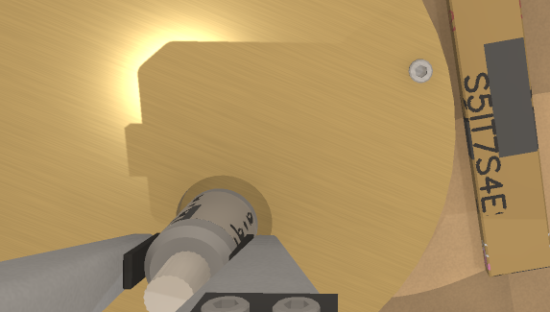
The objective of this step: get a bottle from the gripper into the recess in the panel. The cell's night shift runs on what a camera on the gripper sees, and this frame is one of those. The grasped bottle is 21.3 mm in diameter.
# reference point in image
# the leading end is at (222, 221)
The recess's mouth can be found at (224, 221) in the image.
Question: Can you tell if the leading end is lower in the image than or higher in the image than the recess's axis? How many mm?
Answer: Higher, 1 mm
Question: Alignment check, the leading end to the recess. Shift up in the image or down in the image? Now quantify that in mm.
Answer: Down, 1 mm
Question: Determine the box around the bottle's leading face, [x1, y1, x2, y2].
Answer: [192, 193, 252, 249]
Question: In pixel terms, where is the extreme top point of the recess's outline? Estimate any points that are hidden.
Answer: (222, 175)
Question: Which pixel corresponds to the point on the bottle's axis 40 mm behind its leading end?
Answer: (176, 289)
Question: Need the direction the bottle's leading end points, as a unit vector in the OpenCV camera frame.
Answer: [-0.01, -0.16, 0.99]
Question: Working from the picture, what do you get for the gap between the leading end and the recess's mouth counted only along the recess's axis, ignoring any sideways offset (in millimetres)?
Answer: 1 mm
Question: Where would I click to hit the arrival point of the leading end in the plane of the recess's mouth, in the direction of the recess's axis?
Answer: (223, 220)
